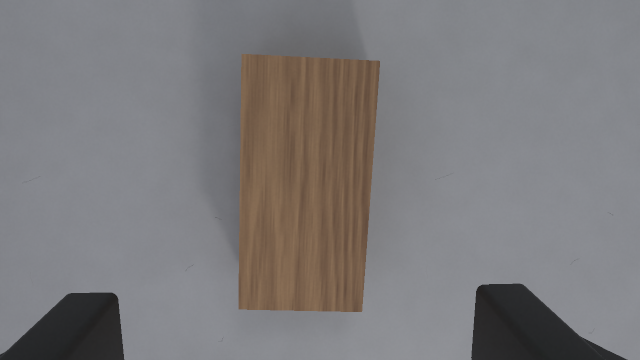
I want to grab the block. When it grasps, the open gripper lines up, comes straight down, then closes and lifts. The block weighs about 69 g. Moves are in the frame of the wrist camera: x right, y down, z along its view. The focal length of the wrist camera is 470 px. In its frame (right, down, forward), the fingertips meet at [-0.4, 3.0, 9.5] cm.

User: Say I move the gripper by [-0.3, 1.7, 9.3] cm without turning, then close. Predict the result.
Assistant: It's held firmly, and lifts cleanly.
